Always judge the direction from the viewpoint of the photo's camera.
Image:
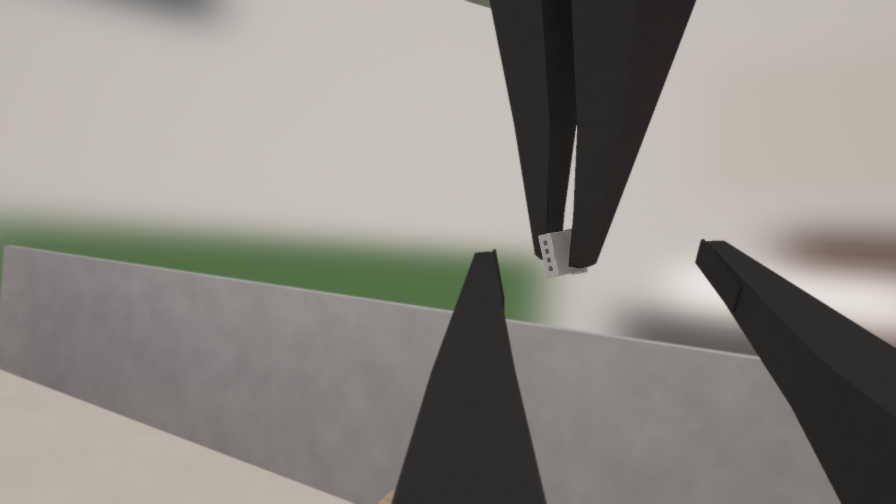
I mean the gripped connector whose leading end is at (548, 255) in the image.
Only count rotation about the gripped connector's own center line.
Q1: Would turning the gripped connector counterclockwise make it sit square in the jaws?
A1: No
